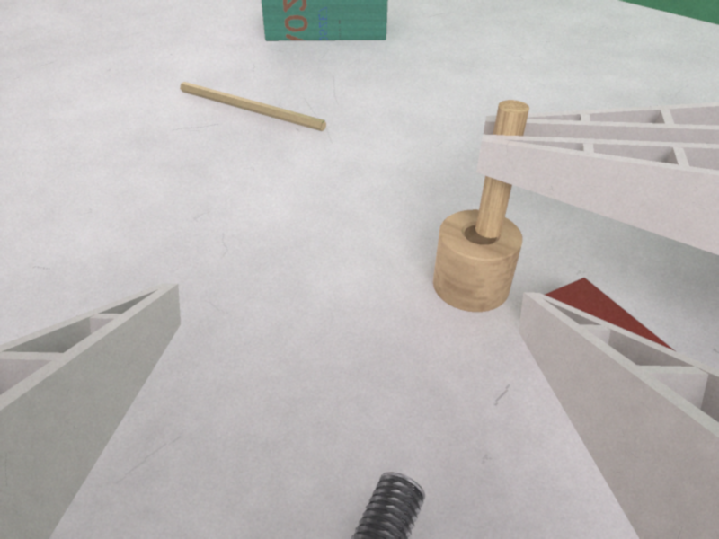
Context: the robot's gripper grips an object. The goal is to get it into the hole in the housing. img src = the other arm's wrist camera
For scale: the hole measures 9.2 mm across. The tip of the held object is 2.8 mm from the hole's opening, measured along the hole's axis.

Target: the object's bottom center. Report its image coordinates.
(488,229)
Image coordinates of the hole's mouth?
(481,232)
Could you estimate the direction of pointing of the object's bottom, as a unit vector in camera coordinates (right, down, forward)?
[-0.01, 0.74, 0.67]
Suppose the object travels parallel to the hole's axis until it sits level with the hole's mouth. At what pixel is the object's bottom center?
(486,237)
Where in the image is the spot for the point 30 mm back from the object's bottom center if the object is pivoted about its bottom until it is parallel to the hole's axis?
(509,129)
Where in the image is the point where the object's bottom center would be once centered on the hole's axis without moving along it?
(482,224)
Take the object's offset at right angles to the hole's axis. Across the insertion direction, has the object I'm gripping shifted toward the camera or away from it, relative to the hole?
It has shifted toward the camera.
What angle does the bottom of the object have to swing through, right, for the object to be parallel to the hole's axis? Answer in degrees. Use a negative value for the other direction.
0
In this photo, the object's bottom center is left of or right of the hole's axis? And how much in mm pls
right, 1.8 mm
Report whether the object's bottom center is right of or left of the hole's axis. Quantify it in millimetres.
right, 1.8 mm
